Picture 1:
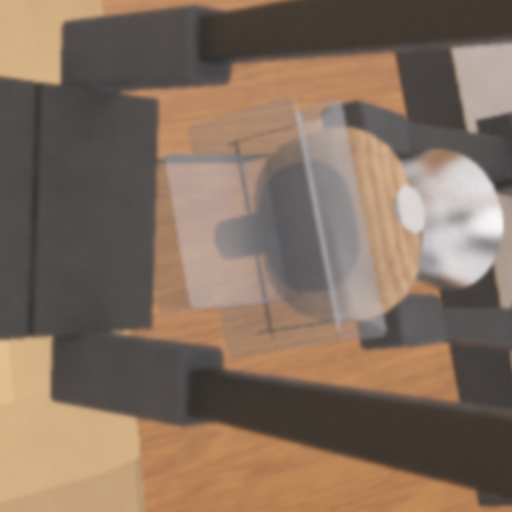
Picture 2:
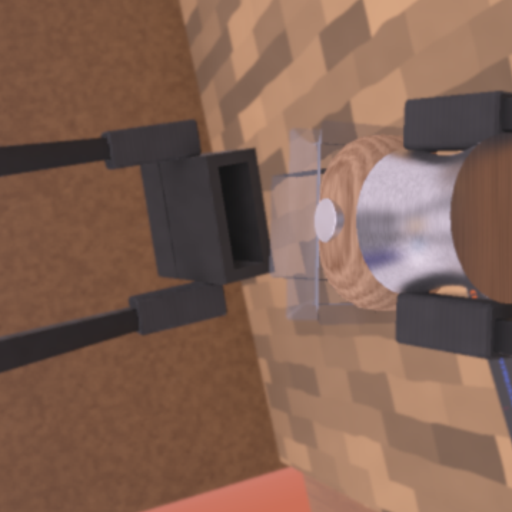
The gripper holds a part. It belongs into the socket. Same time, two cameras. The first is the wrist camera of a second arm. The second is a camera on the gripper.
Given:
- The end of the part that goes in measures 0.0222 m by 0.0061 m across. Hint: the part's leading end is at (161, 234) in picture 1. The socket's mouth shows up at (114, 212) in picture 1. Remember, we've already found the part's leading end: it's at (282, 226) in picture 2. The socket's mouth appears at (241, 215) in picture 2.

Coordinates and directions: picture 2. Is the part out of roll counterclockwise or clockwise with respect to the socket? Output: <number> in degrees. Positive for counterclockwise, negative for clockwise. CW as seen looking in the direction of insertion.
-12.5
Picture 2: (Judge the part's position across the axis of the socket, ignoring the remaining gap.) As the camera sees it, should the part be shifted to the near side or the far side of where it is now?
the near side
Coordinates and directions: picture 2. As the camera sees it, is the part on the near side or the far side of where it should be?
the far side
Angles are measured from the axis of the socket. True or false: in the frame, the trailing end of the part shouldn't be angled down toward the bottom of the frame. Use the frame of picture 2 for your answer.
False
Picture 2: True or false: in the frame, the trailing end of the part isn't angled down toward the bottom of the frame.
True
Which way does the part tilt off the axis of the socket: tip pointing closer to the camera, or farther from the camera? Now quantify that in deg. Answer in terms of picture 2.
farther, 5.6 degrees
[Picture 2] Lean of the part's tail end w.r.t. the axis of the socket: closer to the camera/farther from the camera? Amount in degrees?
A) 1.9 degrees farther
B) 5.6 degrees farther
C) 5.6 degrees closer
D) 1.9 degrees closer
C
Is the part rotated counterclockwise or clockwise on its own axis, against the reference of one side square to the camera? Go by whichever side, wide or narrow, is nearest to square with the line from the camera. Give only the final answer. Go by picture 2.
clockwise
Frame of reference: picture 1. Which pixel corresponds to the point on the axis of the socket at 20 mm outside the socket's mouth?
(197, 214)
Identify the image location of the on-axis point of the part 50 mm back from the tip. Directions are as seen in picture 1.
(354, 224)
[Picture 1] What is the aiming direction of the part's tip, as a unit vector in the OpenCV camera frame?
[-0.74, -0.01, -0.67]
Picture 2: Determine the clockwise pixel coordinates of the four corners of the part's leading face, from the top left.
(271, 178), (294, 180), (293, 274), (269, 274)
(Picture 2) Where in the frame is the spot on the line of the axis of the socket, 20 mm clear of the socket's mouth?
(286, 215)
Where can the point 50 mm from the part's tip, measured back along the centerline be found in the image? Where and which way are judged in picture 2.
(406, 221)
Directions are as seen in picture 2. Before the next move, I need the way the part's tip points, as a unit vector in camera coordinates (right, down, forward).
[-0.50, 0.05, 0.87]
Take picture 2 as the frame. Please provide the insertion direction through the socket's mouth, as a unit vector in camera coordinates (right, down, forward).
[-0.58, 0.02, 0.81]
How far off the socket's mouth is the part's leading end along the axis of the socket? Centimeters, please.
1.41 cm
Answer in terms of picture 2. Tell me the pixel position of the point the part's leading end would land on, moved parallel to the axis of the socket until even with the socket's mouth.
(250, 226)
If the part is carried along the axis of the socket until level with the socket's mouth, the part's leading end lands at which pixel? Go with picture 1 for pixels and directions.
(101, 233)
